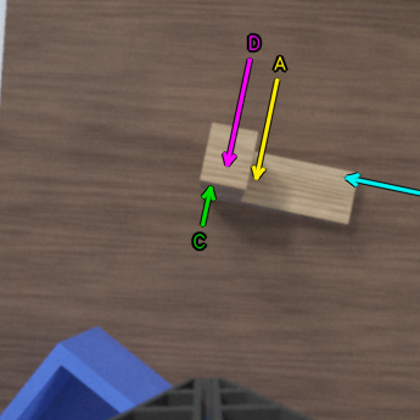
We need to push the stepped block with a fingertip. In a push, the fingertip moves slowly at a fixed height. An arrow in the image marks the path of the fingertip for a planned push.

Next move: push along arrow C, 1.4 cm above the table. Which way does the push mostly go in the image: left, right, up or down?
up

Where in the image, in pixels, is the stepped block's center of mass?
[255, 176]

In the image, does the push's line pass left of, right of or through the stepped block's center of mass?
Left of it

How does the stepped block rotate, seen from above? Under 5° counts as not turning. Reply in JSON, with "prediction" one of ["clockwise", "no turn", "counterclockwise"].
{"prediction": "clockwise"}
